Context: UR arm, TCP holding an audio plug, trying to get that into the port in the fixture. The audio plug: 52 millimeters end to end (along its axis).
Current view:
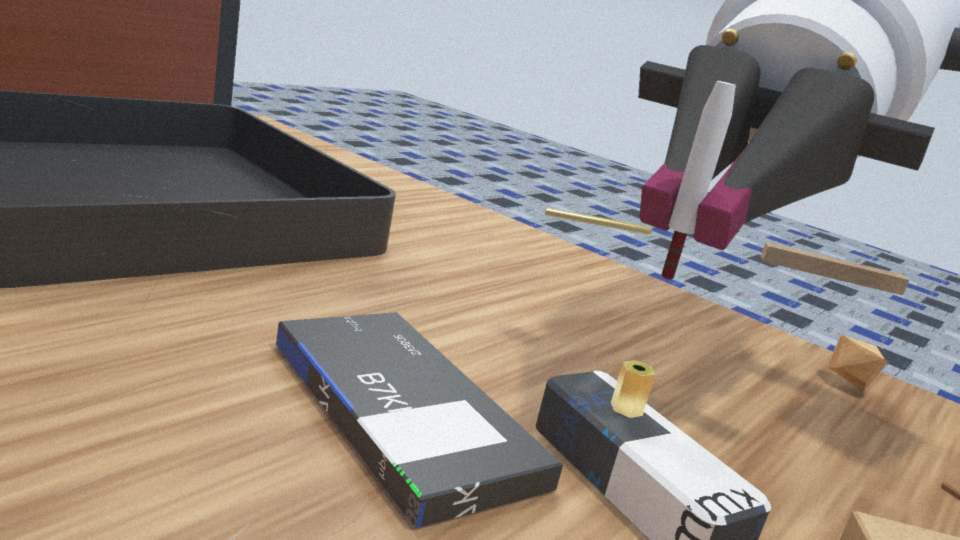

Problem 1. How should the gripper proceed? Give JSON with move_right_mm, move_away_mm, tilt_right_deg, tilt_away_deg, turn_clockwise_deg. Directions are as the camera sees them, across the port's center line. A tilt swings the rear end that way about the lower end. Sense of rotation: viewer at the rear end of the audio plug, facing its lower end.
{"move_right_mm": -0.1, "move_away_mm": 0.1, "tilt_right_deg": 0, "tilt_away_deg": 0, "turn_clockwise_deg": 0}
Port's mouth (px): (639,368)
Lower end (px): (666,278)
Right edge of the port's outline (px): (645,370)
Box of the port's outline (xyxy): [632, 364, 645, 371]
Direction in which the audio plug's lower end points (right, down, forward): [-0.20, 0.92, 0.33]
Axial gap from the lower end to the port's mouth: 28 mm
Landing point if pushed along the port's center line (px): (639,368)
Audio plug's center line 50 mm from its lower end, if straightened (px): (723,92)
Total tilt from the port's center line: 0°
